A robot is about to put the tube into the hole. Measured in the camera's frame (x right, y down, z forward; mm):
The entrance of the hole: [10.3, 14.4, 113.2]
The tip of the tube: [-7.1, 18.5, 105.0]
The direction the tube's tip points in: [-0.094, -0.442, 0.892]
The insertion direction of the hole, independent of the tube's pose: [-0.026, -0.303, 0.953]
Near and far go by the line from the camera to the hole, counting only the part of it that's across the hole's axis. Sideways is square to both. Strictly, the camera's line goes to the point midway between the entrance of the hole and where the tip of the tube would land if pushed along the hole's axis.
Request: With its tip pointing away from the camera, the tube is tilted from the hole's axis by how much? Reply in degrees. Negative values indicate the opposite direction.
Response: -9
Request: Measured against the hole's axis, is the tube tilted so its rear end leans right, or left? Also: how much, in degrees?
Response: Right, 3 degrees
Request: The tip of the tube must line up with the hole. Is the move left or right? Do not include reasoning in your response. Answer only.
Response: Right
